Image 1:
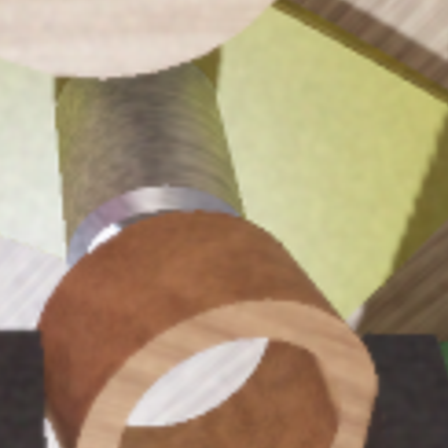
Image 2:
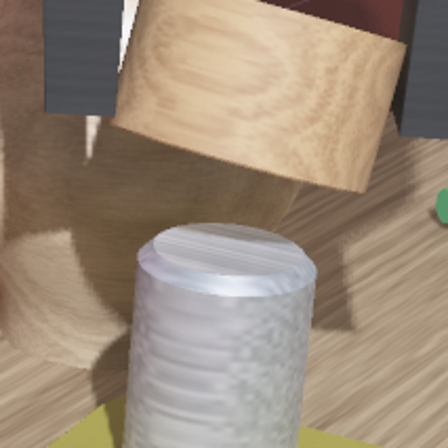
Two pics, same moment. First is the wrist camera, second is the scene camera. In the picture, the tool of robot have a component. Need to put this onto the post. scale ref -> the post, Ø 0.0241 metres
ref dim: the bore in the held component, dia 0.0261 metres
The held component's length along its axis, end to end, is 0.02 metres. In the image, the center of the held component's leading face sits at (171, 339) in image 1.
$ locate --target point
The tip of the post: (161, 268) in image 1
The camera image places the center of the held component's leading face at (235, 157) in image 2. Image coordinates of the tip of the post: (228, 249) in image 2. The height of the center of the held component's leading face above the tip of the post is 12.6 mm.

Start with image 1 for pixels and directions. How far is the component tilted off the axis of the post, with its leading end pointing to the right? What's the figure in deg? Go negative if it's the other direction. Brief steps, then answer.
Leading end at (171, 339)
10 mm back along its center line: (200, 387)
If it were straight, that would be at (181, 404)
The difference has a component of 21.4 px to the right
At about 8.7 px/mm, that's 21.4 / 8.7 = 2.5 mm
Its rear end leans asin(2.5 / 10) = 14° that way, so its leading end points to the left
Final answer: -14

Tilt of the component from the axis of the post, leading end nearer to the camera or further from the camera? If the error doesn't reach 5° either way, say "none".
Further

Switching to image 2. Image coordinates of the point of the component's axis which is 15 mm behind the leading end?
(266, 46)

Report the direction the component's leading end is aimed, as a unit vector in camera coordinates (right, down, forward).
[-0.27, 0.95, 0.15]

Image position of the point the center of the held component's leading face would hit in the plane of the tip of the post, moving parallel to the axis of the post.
(227, 248)

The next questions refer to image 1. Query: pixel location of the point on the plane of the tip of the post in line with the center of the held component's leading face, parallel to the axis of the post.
(160, 266)
